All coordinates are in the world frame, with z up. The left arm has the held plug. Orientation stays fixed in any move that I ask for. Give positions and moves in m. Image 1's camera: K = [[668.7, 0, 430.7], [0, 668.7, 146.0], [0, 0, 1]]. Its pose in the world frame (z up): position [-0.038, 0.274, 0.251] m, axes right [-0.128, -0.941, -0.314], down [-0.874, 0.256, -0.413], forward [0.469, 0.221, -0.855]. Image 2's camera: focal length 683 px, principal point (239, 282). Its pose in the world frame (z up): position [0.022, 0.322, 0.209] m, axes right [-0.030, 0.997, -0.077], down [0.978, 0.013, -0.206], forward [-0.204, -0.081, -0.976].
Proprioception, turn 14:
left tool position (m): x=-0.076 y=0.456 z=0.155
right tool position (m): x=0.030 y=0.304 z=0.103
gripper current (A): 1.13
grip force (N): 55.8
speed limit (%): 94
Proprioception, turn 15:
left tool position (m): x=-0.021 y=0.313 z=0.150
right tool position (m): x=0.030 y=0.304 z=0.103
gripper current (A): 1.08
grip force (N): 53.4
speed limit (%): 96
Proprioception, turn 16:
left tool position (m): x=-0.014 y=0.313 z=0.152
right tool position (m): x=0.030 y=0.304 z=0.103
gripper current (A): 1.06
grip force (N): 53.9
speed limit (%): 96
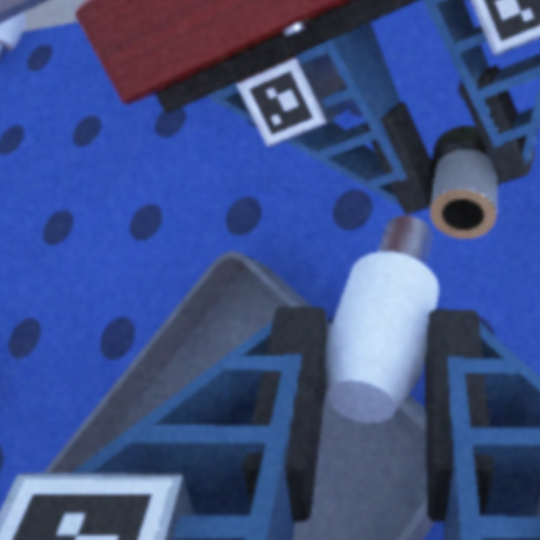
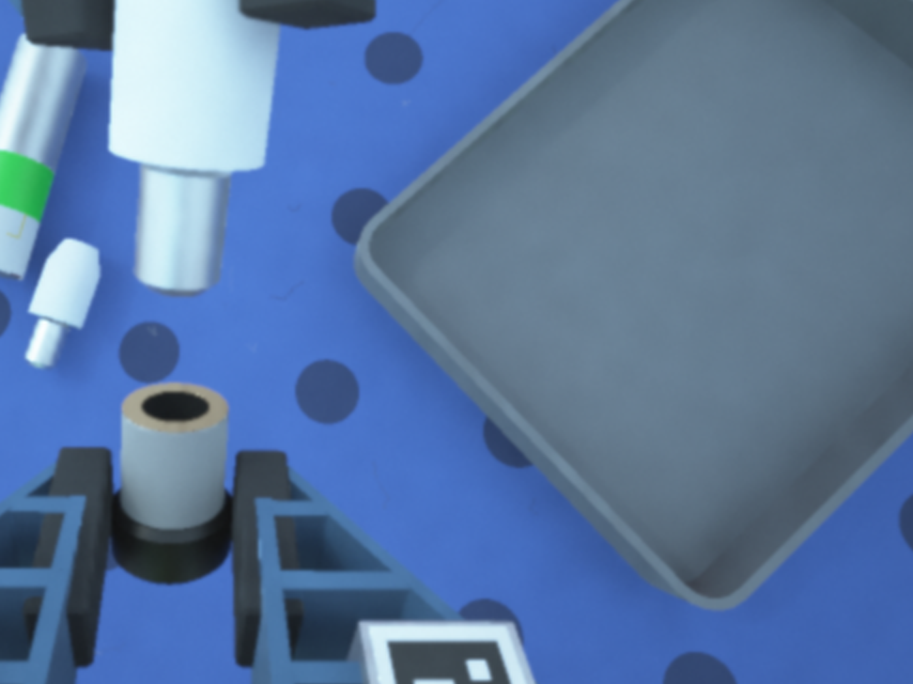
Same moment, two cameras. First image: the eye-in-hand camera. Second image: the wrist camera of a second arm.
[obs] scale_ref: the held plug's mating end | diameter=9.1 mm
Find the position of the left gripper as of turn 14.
x=-0.076 y=0.456 z=0.155
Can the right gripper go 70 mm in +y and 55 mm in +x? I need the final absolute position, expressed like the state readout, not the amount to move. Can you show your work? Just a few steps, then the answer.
Now at x=0.030 y=0.304 z=0.103
Move by x=0.055 y=0.070 z=0.000
x: 0.030 + 0.055 = 0.085
y: 0.304 + 0.070 = 0.374
z: 0.103 + 0.000 = 0.103
=> x=0.085 y=0.374 z=0.103
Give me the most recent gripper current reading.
1.06 A
